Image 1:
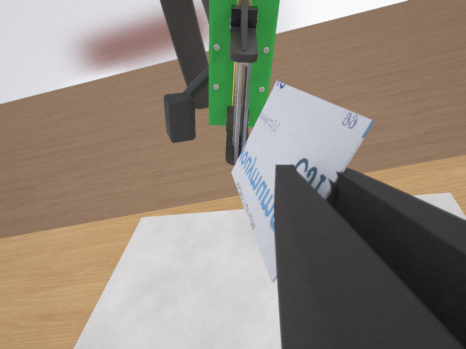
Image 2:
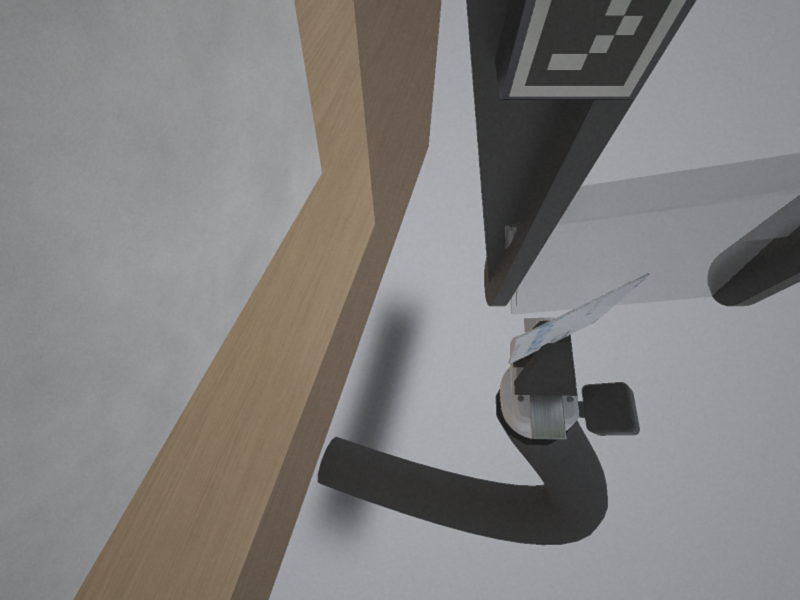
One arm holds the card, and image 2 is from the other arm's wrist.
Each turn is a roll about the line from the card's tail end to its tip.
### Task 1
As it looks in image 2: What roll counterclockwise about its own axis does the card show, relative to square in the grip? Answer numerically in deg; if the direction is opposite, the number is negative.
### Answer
26.1
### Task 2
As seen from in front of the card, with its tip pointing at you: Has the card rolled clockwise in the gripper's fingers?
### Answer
no
